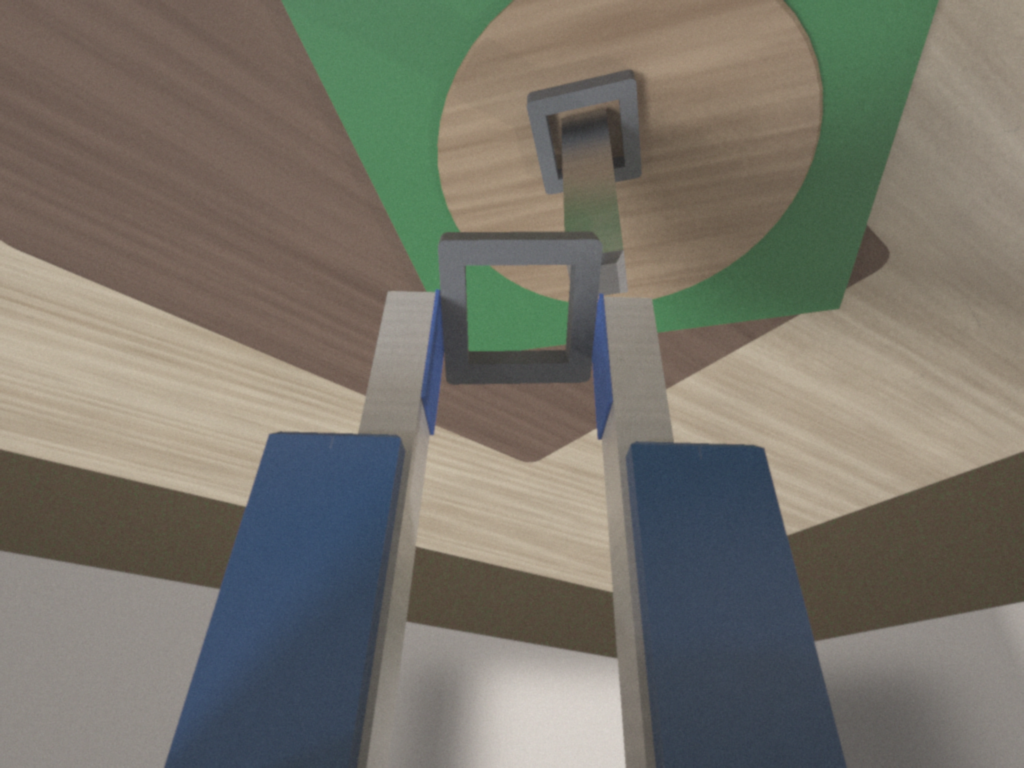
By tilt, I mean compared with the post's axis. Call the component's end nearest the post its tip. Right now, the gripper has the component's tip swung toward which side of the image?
Left
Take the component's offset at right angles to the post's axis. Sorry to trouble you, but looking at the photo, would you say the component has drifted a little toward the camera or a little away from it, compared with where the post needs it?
toward
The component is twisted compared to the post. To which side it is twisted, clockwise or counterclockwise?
Clockwise
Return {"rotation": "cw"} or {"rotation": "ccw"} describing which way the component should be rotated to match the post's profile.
{"rotation": "ccw"}
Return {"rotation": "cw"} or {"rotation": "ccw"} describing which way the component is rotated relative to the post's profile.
{"rotation": "cw"}
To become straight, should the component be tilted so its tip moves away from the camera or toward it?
It should be tilted so its tip moves toward the camera.
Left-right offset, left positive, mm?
16.1 mm
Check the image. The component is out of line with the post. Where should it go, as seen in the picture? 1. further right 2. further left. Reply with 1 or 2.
1
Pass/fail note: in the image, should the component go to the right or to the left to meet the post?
To the right
